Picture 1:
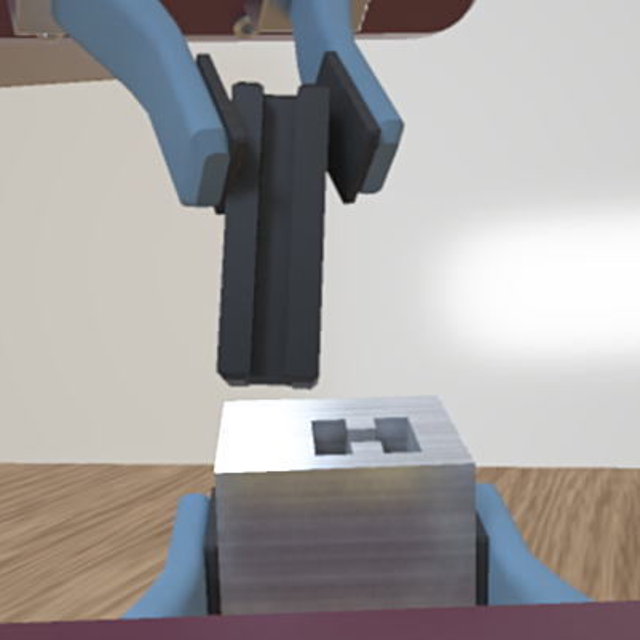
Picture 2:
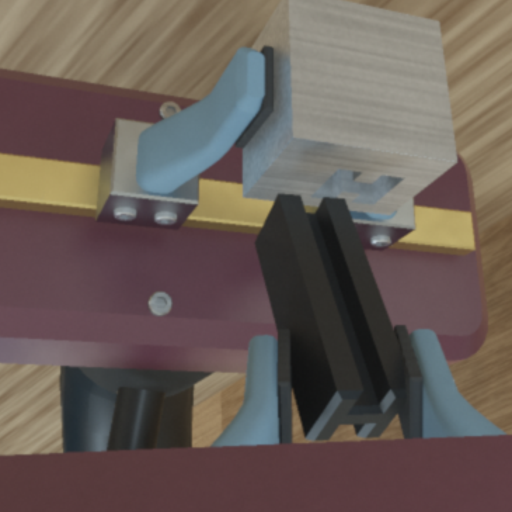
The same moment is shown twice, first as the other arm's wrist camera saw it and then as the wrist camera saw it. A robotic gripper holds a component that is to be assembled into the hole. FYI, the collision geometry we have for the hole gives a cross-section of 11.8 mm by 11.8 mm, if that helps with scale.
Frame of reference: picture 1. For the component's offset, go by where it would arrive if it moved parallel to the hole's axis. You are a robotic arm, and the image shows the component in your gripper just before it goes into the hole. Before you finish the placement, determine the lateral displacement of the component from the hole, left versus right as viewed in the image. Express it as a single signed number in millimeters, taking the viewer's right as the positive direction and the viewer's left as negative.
-10.7 mm
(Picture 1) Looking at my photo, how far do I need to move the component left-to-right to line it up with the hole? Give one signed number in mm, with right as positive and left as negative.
+10.7 mm
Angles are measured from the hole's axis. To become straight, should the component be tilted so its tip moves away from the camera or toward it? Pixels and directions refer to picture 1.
It should be tilted so its tip moves away from the camera.
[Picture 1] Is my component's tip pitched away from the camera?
No.
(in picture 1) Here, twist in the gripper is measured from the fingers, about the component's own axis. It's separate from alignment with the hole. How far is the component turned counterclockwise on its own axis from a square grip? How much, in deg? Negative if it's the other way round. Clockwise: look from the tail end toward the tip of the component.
-22
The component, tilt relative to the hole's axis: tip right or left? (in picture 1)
Left
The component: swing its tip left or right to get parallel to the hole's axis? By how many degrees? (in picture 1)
Right, 4°
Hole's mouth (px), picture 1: (363, 435)
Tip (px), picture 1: (269, 384)
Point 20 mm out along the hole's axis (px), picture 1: (360, 265)
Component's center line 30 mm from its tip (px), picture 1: (280, 136)
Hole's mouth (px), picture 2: (356, 187)
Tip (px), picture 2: (298, 217)
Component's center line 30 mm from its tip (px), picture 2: (351, 386)
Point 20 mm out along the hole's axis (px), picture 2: (365, 306)
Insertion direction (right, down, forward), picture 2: [-0.04, -0.89, 0.46]
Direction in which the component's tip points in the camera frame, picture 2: [-0.25, -0.67, 0.70]
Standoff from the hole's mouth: 6.4 mm
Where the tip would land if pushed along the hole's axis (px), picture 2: (296, 179)
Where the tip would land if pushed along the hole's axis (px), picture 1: (271, 438)
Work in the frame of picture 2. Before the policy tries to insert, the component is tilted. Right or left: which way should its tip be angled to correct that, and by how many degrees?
Right, 13 degrees
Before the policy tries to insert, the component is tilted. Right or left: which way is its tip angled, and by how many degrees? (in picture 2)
Left, 13 degrees
